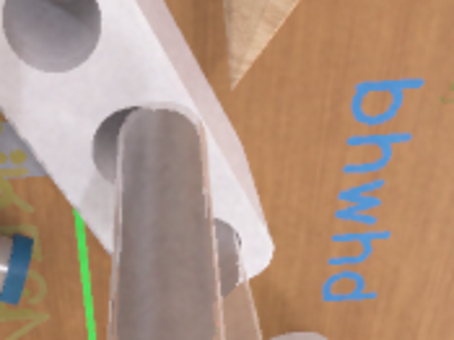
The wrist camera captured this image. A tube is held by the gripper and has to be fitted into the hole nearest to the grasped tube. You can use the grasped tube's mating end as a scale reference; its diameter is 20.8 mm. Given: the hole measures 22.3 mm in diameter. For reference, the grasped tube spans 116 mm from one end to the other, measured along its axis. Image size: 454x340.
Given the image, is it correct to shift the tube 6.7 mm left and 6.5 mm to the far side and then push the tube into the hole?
Not yet. Swing the tube's back end 3 degrees right and 5 degrees to the near side, pivoting on its tip. Then make that move, and slide it straight in.

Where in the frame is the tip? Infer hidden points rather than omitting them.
(162, 140)

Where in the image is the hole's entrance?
(135, 150)

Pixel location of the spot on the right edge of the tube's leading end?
(201, 136)

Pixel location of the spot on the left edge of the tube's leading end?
(122, 144)

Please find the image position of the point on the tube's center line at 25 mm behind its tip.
(163, 202)

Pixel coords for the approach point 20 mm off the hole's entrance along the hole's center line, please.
(138, 189)

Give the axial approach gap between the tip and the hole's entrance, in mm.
10.2 mm

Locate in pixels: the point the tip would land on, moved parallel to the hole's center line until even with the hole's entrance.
(159, 121)

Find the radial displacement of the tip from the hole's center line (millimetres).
9.3 mm
